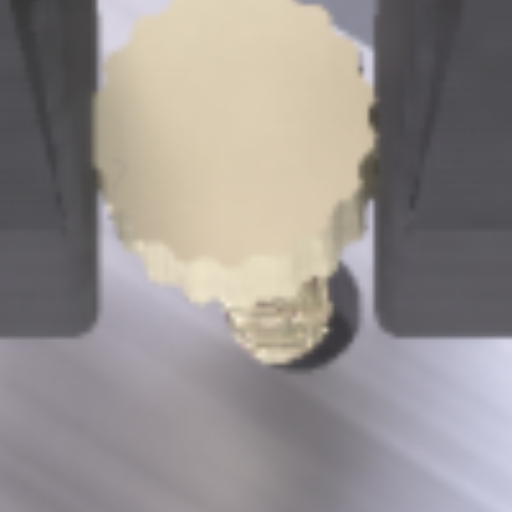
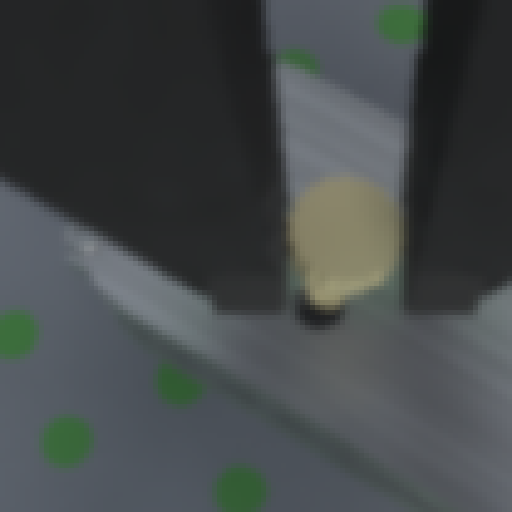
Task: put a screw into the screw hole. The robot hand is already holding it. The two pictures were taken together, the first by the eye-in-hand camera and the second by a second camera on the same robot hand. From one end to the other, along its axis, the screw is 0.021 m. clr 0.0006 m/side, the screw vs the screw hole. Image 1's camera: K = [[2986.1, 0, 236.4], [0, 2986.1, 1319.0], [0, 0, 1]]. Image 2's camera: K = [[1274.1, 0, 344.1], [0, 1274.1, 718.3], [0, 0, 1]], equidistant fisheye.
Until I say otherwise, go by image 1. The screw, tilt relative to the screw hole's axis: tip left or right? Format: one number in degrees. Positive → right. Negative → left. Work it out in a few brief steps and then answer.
Tip at (279, 313)
20 mm back along its center line: (233, 134)
If it were straight, that would be at (286, 150)
The difference has a component of 53.4 px left
At about 24.15 px/mm, that's 53.4 / 24.15 = 2.2 mm
Its upper end leans asin(2.2 / 20) = 6° that way, so its tip points right
So: 6
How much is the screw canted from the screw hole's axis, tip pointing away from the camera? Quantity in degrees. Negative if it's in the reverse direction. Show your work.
Tip at (279, 313)
20 mm back along its center line: (233, 134)
If it were straight, that would be at (286, 150)
The difference has a component of 14.4 px farther from the camera
At about 24.15 px/mm, that's 14.4 / 24.15 = 0.6 mm
Its upper end leans asin(0.6 / 20) = 2° that way, so its tip points closer to the camera
So: -2
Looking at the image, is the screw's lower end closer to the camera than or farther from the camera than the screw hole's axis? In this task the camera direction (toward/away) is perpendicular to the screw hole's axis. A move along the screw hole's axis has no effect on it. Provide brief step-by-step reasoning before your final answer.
Image 1: tip at (279, 313), screw hole at (298, 307)
Image 2: tip at (327, 288), screw hole at (319, 304)
Let g be the gap along the axis, d the offset away from image 1's camera, and s the offset to the right in image 1
s ≈ -0.9 mm
In image 1 it looks -0.3 mm out along the axis: 0.32 g + 0.95 d + 0.01 s = -0.3
In image 2 it looks 1.9 mm out along the axis: 0.32 g - 0.94 d + 0.11 s = 1.9
Solving: g = 2.7 mm, d = -1.2 mm
So: closer
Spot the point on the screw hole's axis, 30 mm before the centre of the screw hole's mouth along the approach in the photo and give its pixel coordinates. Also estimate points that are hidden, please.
(314, 46)
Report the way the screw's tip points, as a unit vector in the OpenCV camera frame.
[0.11, 0.04, 0.99]
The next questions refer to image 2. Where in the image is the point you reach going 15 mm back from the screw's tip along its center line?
(340, 247)
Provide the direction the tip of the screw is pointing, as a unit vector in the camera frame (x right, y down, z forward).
[-0.11, -0.04, 0.99]
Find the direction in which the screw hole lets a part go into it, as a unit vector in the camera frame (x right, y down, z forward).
[0.00, 0.00, 1.00]
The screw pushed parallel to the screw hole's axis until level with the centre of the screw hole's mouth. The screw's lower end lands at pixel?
(327, 295)
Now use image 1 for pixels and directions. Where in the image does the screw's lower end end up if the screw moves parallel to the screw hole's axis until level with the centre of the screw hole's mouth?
(278, 331)
